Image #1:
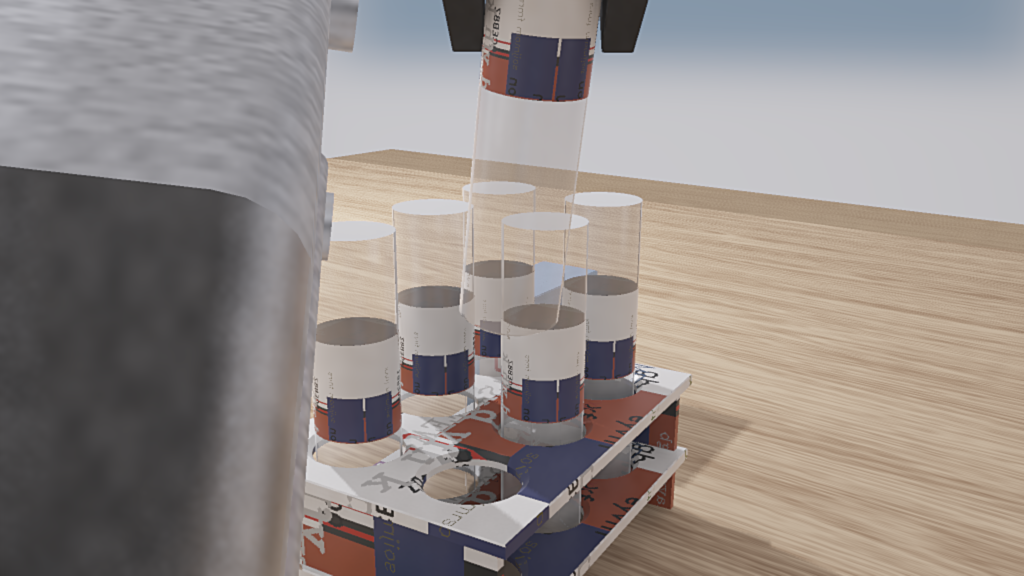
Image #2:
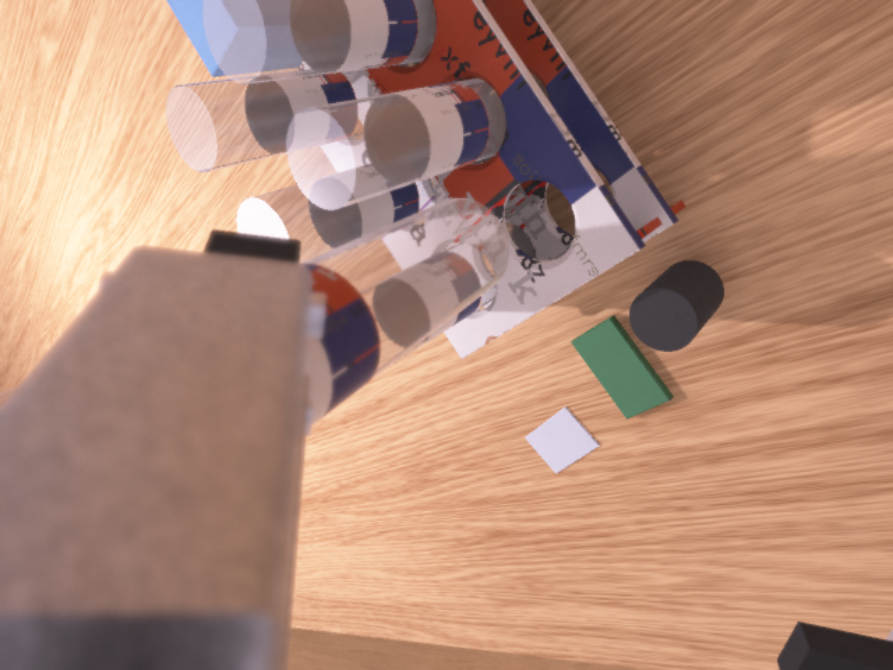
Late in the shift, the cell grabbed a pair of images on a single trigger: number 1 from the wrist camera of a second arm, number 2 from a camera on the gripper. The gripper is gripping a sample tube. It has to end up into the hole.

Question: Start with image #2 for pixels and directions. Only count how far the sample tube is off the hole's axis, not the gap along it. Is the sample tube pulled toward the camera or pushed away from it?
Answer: pulled

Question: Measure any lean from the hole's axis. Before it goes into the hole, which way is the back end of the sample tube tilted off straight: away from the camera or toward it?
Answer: The back end is tilted 9.1° toward the camera.

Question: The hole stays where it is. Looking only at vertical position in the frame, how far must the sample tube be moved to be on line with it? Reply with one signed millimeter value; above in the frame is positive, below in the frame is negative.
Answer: -3 mm
